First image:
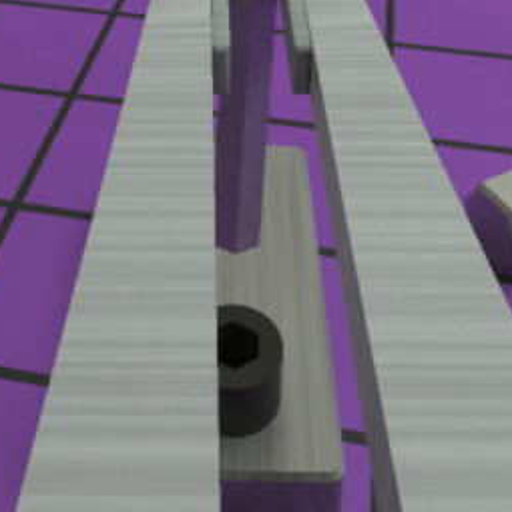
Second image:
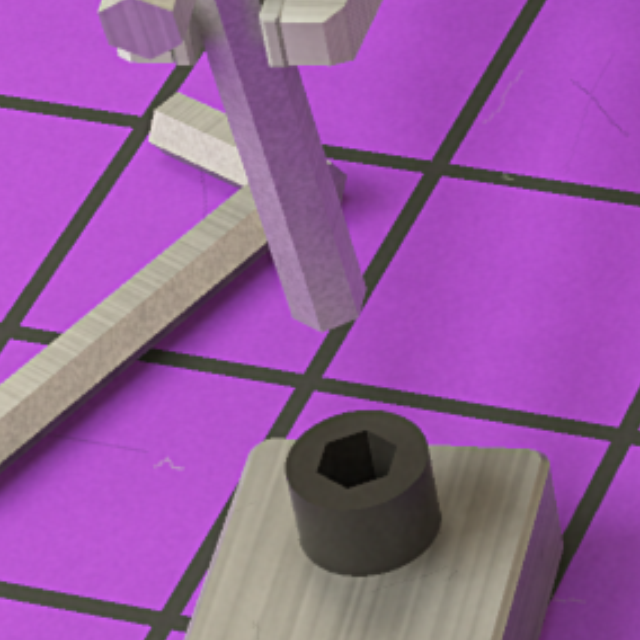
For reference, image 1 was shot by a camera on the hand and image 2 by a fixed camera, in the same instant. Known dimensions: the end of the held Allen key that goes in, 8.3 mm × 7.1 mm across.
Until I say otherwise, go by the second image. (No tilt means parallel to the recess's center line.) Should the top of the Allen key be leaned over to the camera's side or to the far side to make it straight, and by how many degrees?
To the far side, 5 degrees.
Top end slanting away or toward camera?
toward
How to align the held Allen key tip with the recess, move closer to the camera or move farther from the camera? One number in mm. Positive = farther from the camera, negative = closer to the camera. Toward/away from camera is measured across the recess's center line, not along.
-1
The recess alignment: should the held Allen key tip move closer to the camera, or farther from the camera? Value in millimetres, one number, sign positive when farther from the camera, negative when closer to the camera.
-1
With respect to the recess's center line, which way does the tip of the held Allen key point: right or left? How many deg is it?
4° right
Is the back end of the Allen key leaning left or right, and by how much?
Left, 4°
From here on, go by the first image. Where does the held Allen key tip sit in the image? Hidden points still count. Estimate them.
(234, 238)
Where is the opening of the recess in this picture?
(233, 344)
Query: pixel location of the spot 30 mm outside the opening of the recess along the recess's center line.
(236, 188)
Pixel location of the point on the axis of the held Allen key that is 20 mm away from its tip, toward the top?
(242, 117)
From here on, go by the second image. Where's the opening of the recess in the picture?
(356, 459)
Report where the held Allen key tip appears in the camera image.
(330, 306)
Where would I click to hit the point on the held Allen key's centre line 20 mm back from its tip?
(288, 174)
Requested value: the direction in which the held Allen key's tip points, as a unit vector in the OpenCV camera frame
[0.13, 0.72, 0.68]
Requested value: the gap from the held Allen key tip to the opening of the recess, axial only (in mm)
21
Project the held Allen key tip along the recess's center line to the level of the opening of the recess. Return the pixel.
(360, 455)
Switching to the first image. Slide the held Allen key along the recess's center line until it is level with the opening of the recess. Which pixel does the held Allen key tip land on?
(232, 348)
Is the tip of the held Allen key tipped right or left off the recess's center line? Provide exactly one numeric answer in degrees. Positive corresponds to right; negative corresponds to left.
-2
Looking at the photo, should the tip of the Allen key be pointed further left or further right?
It should be pointed further right.
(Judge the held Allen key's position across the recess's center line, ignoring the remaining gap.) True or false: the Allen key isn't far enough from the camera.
True
